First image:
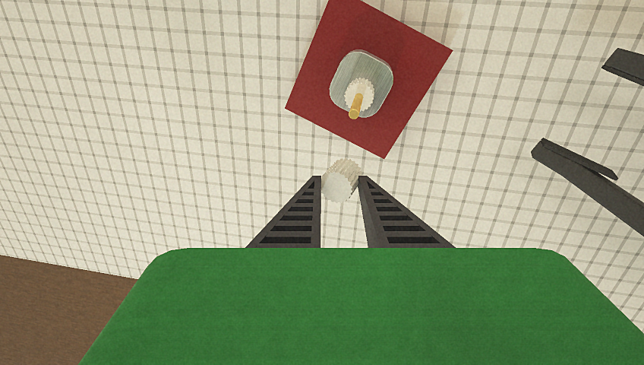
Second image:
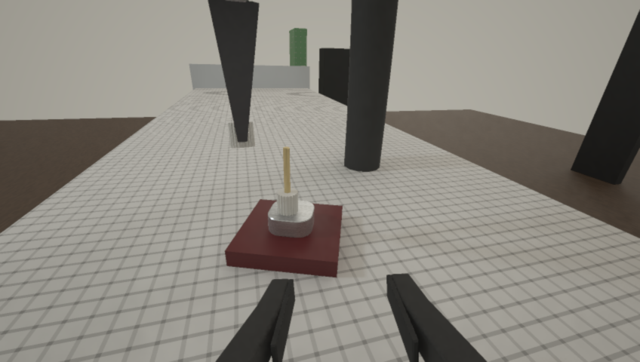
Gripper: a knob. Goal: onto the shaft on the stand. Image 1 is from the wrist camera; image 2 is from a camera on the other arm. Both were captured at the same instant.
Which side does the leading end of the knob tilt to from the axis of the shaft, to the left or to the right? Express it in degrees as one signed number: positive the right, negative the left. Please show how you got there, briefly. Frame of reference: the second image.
Leading end at [243, 146]
10 mm back along its center line: [241, 133]
If it were straight, that would be at [241, 133]
The difference has a component of 0.5 px to the left
At about 1.43 px/mm, that's 0.5 / 1.43 = 0.3 mm
Its back end leans asin(0.3 / 10) = 2° that way, so its leading end points to the right
Final answer: +2

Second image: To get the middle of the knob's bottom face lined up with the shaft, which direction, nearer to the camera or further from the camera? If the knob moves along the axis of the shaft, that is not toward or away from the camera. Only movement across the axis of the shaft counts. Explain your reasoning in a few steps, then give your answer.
The second image: leading end at [243, 146], shaft at [286, 147]
The first image: leading end at [346, 173], shaft at [353, 114]
Let g be the gap along the axis, d the offset away from the second image's camera, and s the offset to the right in the second image
s ≈ -31.8 mm
In the second image it looks 0.8 mm out along the axis: 0.96 g + 0.29 d + 0.02 s = 0.8
In the first image it looks 5.7 mm across the axis (right is positive): -0.99 d - 0.13 s = 5.7
Solving: g = 2.0 mm, d = -1.6 mm
Final answer: further

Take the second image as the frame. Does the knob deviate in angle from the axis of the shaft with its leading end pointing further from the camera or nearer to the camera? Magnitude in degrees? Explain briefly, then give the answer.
If it were straight, the knob would be seen about 73° from end-on
It's seen about 86° from end-on
Its back end leans 86 - 73 = 13° further from the camera, so its leading end points nearer to the camera
Final answer: 13° nearer
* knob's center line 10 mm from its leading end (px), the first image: [340, 181]
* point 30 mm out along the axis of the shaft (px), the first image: [347, 133]
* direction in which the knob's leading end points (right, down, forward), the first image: [0.38, -0.43, 0.82]
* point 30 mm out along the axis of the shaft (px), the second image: [285, 107]
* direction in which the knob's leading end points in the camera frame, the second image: [0.05, 0.98, 0.21]
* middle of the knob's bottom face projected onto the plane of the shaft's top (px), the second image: [243, 149]
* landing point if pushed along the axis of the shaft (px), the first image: [347, 171]

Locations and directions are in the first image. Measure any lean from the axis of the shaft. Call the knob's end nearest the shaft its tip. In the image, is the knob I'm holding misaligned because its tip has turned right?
Yes
